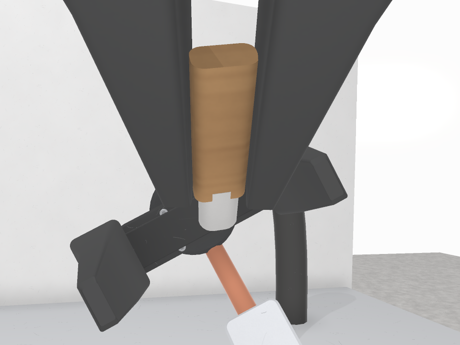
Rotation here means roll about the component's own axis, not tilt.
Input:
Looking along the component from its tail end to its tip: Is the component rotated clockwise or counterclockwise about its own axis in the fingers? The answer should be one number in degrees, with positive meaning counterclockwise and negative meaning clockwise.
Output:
12.1
